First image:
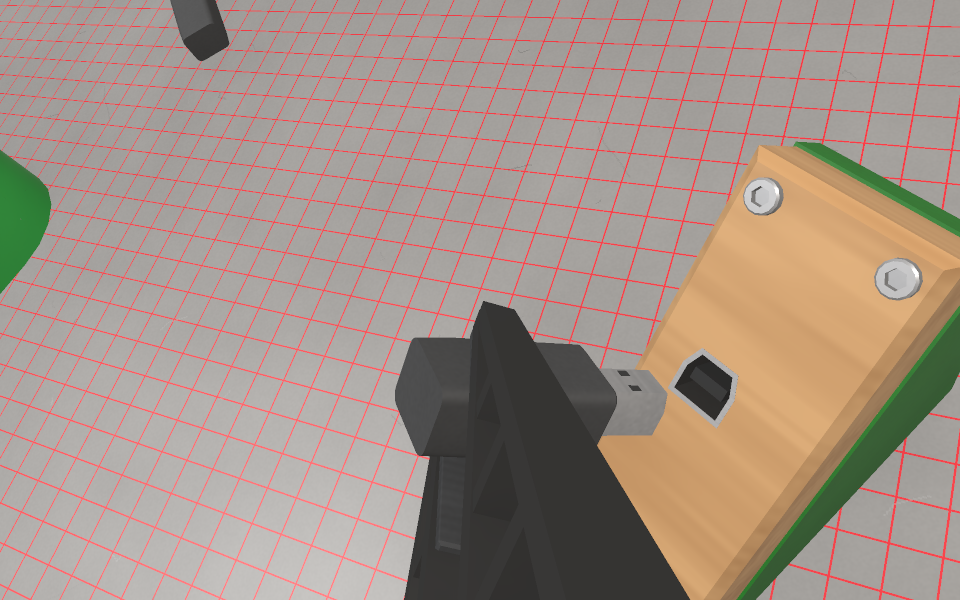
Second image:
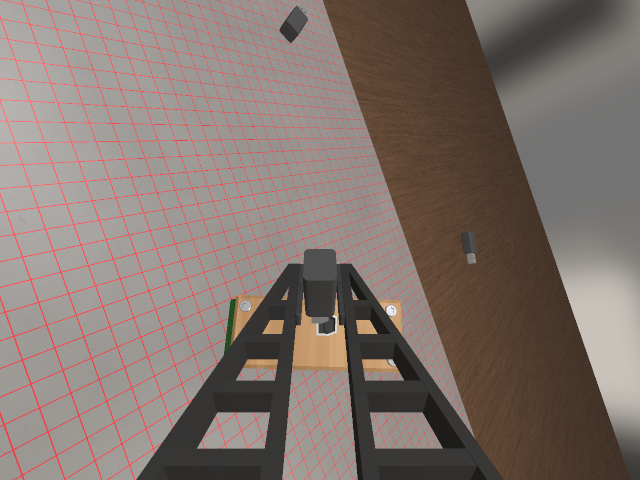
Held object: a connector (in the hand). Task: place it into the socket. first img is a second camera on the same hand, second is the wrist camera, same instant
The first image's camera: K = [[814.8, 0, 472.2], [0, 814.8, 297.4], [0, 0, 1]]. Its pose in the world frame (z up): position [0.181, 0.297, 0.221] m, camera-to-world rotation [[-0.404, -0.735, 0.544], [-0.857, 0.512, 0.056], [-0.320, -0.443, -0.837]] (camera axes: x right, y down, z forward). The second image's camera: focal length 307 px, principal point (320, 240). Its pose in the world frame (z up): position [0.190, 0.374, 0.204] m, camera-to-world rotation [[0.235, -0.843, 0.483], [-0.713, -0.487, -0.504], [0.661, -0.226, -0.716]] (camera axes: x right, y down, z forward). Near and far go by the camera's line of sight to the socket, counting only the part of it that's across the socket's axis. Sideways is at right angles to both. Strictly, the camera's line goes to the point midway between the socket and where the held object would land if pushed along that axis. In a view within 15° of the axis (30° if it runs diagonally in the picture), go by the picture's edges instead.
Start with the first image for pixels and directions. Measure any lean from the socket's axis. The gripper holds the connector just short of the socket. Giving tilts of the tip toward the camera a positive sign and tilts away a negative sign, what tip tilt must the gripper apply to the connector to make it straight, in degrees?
-13°
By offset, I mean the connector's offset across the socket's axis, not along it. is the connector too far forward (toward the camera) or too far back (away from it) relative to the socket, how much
too far back, 4.7 mm
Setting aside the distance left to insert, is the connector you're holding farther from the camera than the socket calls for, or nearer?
Farther
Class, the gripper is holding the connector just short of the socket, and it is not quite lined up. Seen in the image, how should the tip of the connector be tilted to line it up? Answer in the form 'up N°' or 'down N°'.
up 16°
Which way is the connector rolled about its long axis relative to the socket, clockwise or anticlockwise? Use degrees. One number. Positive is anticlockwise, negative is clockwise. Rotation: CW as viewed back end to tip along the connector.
1
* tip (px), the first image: (649, 400)
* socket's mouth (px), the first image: (705, 385)
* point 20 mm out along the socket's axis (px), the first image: (634, 411)
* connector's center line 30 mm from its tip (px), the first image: (477, 396)
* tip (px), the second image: (320, 315)
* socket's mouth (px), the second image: (326, 324)
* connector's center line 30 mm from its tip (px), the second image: (320, 278)
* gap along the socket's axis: 9.0 mm
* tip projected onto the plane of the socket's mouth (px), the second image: (319, 316)
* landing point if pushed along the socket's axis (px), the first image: (680, 389)
